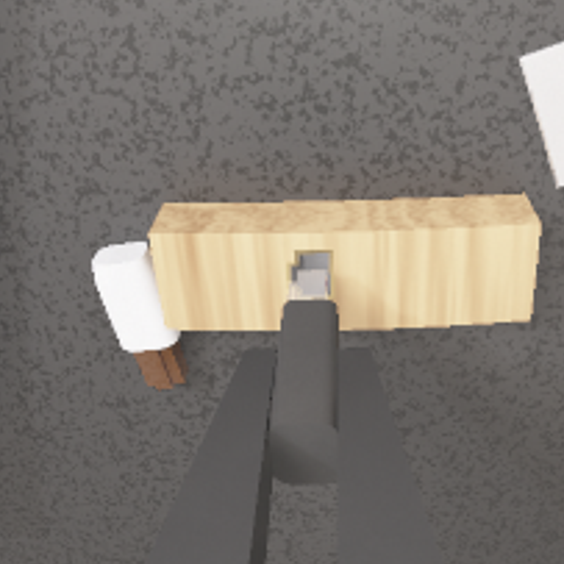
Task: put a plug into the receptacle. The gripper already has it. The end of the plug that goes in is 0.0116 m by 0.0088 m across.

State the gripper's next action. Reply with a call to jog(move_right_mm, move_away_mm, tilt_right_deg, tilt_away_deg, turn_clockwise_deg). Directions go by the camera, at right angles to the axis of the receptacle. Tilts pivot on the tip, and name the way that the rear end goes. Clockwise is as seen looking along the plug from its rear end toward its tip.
jog(0.0, 0.0, 0, 0, 0)

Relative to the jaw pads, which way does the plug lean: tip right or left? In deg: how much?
0°

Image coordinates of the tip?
(313, 290)

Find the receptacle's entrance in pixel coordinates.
(314, 275)

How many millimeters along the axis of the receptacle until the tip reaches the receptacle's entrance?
7 mm

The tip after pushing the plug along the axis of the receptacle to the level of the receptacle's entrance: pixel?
(314, 275)

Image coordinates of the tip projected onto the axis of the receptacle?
(313, 290)
